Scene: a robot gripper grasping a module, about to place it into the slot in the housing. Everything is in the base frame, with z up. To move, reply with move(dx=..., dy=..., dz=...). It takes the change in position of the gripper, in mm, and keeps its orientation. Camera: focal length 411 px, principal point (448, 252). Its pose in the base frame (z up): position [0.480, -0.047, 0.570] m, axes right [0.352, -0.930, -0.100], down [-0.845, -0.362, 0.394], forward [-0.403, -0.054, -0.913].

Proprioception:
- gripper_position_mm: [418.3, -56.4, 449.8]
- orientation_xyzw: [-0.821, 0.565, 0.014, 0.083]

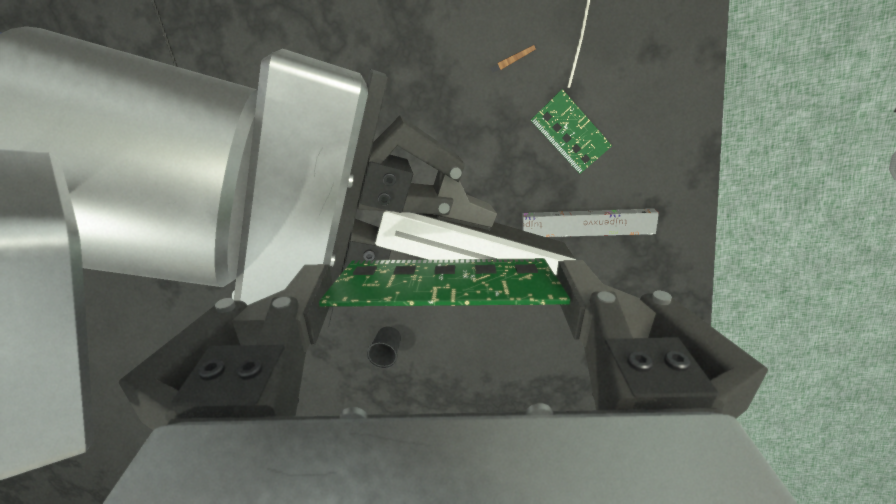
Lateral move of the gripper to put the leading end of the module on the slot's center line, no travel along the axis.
move(dx=0.3, dy=-15.3, dz=-2.3)

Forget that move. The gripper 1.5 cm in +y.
move(dx=0.0, dy=15.0, dz=0.0)

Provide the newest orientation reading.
[-0.821, 0.565, 0.014, 0.083]
